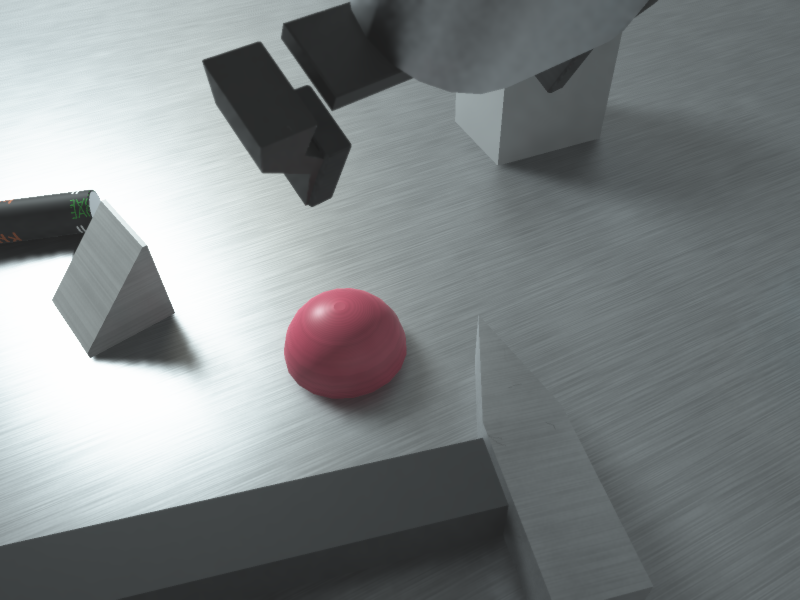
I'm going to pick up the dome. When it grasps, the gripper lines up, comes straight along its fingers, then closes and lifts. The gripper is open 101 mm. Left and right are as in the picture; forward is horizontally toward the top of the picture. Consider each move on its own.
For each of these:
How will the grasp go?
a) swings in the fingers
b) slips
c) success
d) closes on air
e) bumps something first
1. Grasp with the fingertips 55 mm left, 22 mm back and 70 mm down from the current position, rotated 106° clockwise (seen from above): b
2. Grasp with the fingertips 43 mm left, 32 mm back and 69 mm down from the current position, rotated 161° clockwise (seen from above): b
